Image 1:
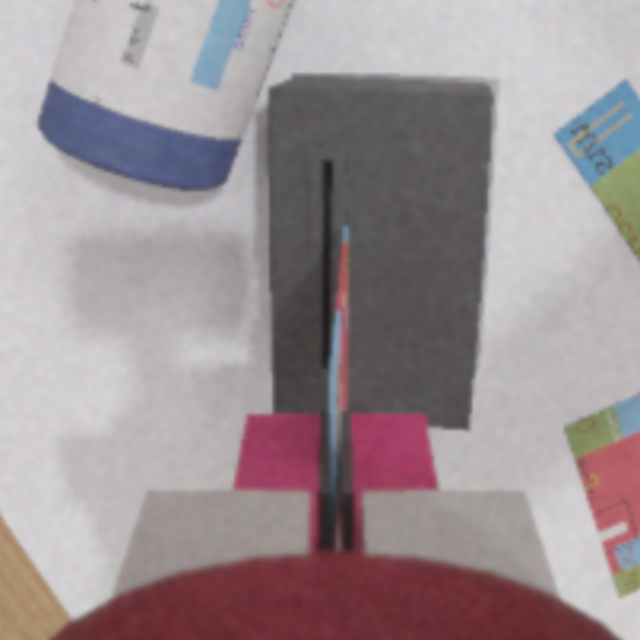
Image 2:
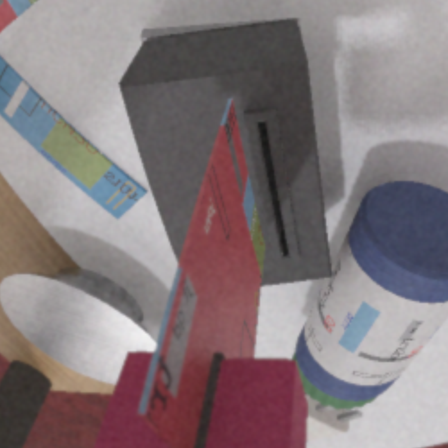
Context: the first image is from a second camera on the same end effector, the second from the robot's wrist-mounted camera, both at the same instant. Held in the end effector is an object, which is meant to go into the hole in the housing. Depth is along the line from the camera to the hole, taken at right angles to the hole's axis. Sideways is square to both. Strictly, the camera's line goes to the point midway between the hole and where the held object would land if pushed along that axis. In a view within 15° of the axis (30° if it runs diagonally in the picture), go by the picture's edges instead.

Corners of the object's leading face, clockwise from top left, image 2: (230, 102), (233, 102), (264, 242), (261, 242)
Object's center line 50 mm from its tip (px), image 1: (340, 425)

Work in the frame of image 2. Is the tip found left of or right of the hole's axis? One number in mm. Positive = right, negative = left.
-7.7
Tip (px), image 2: (248, 180)
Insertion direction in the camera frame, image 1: [0.14, -0.42, 0.90]
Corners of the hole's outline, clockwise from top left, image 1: (322, 162), (331, 162), (329, 370), (321, 369)
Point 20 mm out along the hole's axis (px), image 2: (278, 240)
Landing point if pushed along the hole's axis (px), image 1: (349, 321)

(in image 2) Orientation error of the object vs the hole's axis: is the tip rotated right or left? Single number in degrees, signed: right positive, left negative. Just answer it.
6

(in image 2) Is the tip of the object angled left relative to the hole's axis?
No
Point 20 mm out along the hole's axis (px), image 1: (313, 296)
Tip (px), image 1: (345, 330)
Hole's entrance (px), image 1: (326, 270)
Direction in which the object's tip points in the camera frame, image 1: [0.03, -0.42, 0.91]

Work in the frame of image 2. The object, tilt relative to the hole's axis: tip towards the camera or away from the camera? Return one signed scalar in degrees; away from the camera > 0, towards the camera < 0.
-1

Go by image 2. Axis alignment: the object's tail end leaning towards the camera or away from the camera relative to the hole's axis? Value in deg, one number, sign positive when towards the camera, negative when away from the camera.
-1
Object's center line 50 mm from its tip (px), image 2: (225, 320)

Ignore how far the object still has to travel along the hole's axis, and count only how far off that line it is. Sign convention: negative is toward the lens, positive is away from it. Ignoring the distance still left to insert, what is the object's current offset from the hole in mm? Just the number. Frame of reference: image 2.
-12.5

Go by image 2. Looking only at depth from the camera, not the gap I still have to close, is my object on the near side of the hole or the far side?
It's on the near side.
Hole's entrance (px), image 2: (274, 197)
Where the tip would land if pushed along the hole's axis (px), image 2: (248, 166)

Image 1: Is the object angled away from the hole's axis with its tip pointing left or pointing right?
Left

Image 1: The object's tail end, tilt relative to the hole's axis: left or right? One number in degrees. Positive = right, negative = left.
6

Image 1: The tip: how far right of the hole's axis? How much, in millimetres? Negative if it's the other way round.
10.5

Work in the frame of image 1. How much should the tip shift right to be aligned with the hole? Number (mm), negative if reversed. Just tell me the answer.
-10.5
